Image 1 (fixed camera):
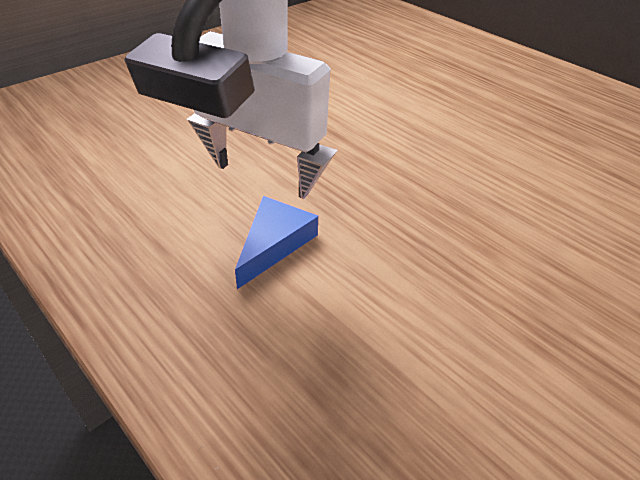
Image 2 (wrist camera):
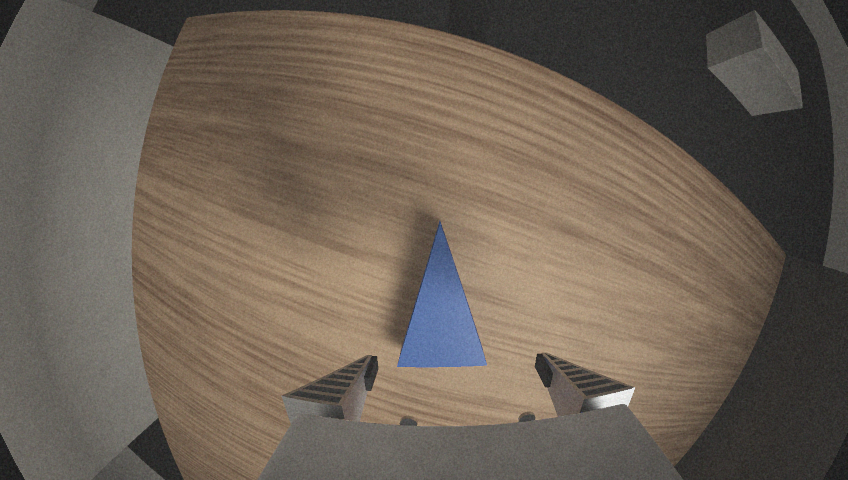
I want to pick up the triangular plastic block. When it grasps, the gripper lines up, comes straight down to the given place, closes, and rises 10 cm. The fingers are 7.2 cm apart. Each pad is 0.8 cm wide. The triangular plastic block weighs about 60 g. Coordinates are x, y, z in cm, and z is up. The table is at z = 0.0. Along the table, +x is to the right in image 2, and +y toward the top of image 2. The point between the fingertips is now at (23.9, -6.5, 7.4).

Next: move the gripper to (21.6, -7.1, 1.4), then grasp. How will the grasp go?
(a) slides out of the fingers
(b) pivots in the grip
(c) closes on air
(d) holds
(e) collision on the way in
e
